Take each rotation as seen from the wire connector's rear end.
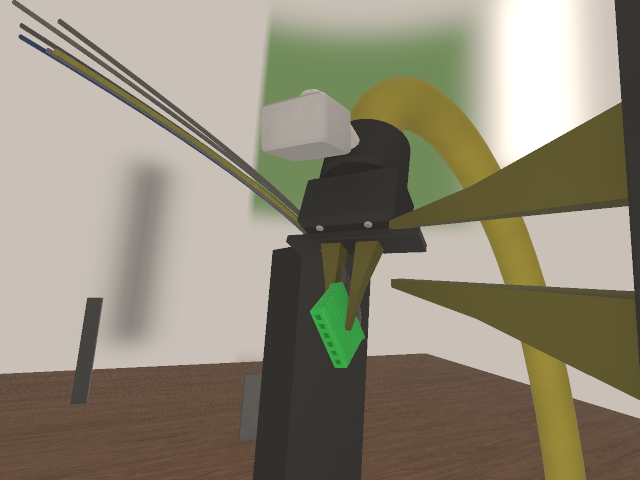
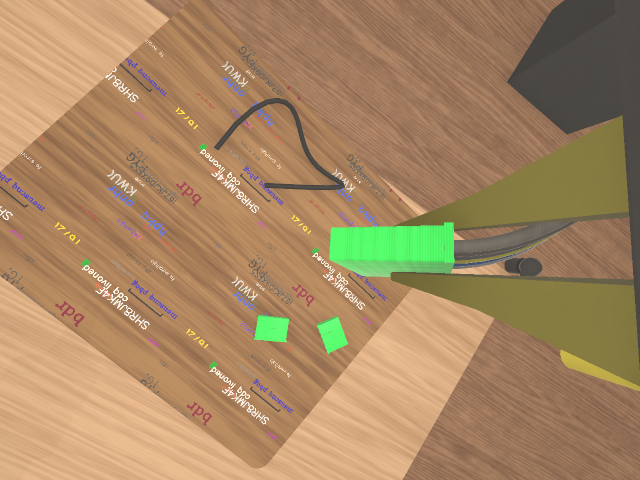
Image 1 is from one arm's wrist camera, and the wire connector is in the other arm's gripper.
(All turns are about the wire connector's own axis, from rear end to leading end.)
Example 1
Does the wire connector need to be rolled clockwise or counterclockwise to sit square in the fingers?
counterclockwise
